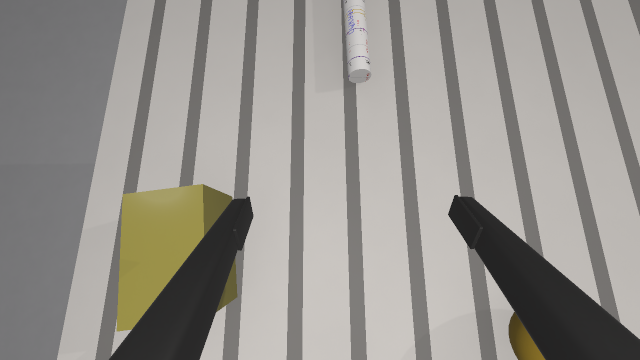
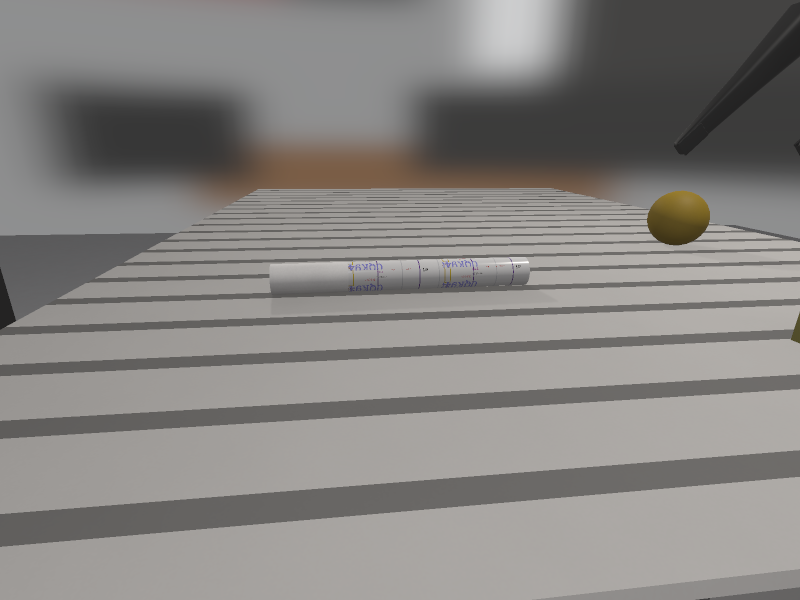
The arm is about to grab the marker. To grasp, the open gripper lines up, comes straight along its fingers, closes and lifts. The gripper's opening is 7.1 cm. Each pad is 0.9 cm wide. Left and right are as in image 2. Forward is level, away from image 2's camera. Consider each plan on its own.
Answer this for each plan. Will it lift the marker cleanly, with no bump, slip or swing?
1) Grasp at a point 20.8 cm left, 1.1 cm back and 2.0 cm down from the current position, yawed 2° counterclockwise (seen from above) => No.
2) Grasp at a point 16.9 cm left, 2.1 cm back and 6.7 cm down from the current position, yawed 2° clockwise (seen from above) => Yes.
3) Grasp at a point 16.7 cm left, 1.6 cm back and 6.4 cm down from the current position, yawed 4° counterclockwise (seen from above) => Yes.
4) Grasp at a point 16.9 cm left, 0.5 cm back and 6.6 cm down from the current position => Yes.
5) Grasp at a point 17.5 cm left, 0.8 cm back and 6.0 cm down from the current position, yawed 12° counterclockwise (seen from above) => Yes.
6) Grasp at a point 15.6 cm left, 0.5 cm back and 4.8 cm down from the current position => No.
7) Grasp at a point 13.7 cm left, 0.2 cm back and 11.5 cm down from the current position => No.
